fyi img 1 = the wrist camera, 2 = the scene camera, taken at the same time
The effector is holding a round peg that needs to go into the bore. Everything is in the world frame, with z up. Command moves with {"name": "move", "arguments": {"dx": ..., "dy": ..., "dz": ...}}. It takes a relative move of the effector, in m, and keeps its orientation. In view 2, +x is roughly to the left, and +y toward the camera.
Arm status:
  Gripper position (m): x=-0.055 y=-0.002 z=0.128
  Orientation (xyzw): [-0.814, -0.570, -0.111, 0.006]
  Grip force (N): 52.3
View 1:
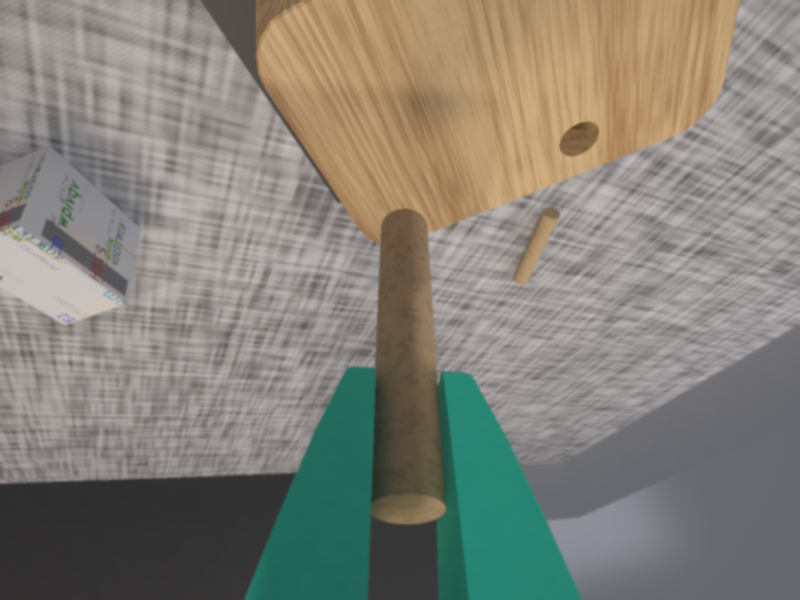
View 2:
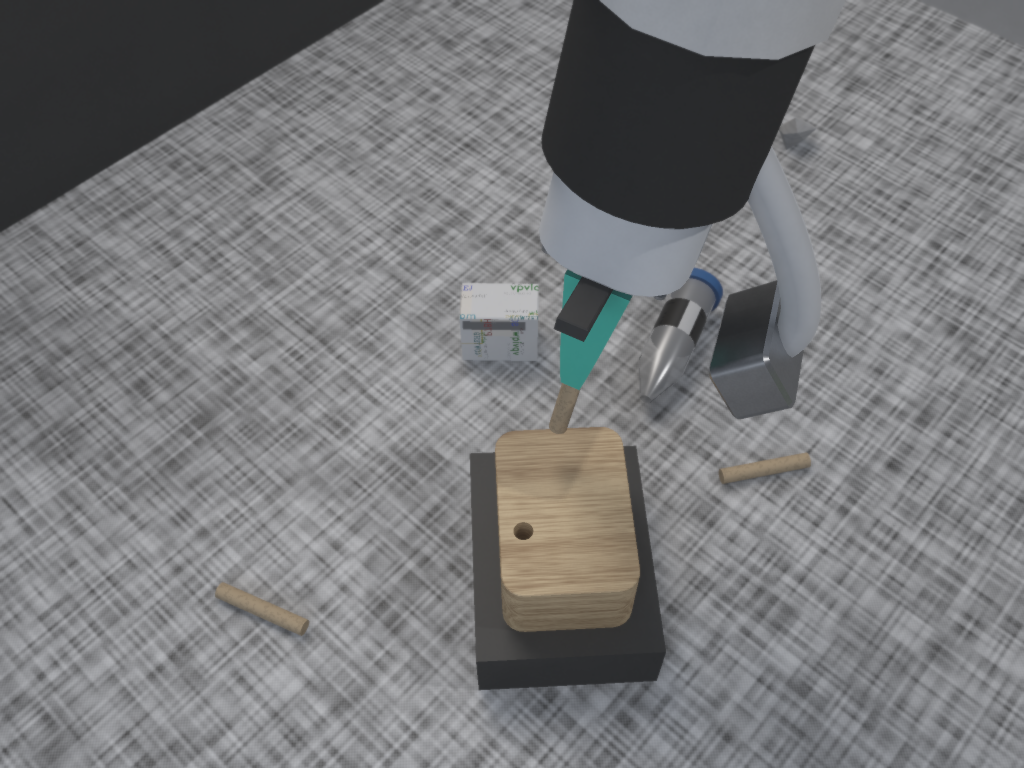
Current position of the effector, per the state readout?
x=-0.055 y=-0.002 z=0.128
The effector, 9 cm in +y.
{"name": "move", "arguments": {"dx": 0.000, "dy": 0.090, "dz": 0.000}}
